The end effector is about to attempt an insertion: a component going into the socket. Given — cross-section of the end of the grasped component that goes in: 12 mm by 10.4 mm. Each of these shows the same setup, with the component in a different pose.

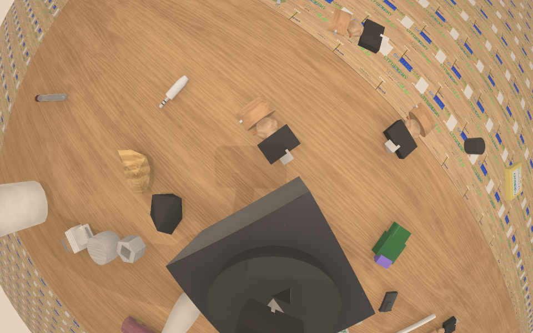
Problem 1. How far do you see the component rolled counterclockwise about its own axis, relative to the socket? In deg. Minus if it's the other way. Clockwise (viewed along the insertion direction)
29
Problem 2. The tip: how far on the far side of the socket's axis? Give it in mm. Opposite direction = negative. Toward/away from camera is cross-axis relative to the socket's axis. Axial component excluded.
-0.1
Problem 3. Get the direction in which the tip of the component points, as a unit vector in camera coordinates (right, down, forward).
[0.07, -0.06, 1.00]

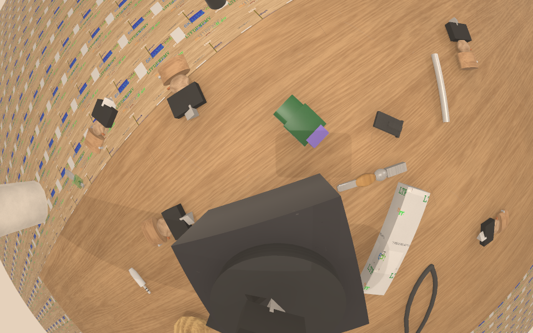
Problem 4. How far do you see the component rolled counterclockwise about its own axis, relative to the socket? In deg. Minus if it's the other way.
-41
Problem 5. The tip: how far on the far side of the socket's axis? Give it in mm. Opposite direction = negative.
-5.7
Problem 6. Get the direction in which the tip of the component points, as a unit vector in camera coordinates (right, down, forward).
[0.07, -0.06, 1.00]

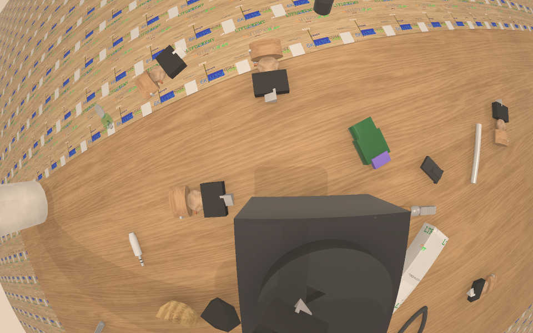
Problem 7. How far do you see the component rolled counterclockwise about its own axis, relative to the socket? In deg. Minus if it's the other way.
-26
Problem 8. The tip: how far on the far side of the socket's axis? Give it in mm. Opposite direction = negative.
0.6
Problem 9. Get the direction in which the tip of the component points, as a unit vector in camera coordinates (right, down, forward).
[0.34, -0.09, 0.93]

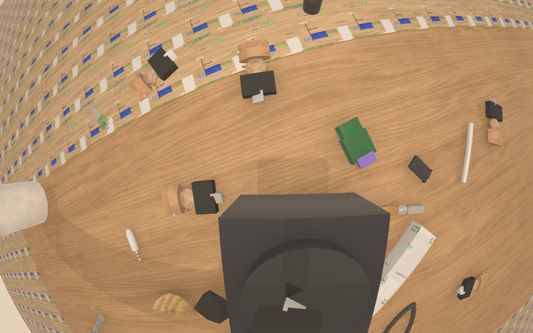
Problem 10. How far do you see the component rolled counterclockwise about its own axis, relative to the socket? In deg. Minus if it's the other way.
0
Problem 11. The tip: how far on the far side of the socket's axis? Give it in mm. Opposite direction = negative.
-2.0
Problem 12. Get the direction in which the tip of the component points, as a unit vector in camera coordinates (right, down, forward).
[0.26, -0.11, 0.96]
